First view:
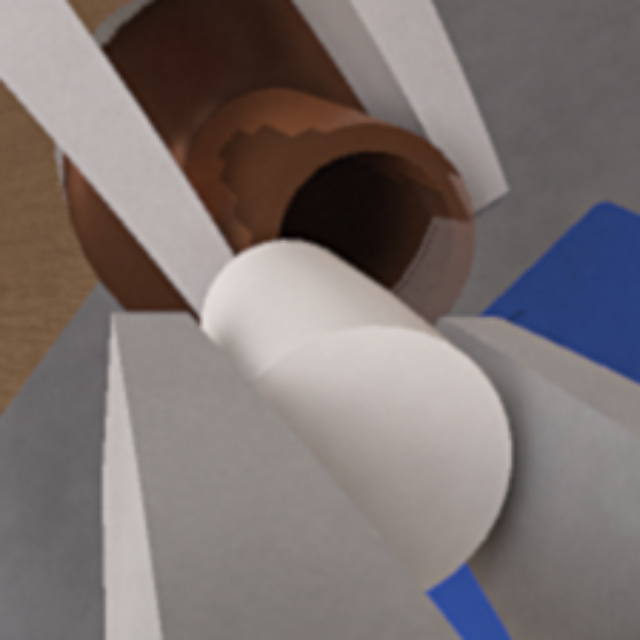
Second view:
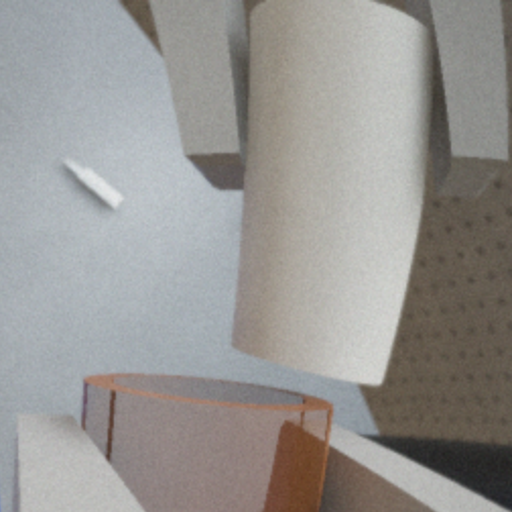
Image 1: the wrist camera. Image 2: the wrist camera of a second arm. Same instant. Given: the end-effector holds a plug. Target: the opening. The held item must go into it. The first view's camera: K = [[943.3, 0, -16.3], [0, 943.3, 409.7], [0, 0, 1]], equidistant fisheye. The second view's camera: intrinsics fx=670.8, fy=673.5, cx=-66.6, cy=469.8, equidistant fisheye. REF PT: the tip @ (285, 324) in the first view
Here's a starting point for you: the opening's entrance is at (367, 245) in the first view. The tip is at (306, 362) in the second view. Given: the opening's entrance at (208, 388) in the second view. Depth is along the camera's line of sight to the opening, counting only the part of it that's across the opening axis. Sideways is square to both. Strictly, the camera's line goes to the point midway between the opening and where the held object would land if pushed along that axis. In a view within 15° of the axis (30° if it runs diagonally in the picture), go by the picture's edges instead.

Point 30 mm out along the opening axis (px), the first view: (467, 323)
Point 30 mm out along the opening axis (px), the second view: (218, 146)
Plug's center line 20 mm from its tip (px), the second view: (330, 211)
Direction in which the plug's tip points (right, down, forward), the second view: [-0.09, 0.93, 0.35]
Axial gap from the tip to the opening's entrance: 4.2 mm
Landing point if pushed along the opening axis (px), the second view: (303, 394)
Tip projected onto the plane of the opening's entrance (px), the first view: (276, 313)

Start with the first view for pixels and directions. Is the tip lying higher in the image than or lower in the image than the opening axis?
Lower

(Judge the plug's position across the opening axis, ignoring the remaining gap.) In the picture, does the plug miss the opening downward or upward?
It misses downward in the picture.

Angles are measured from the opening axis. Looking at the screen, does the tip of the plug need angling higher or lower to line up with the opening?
Higher

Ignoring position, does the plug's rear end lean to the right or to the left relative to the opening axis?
Left

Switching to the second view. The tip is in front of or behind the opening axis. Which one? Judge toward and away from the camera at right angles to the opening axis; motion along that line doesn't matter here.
Behind
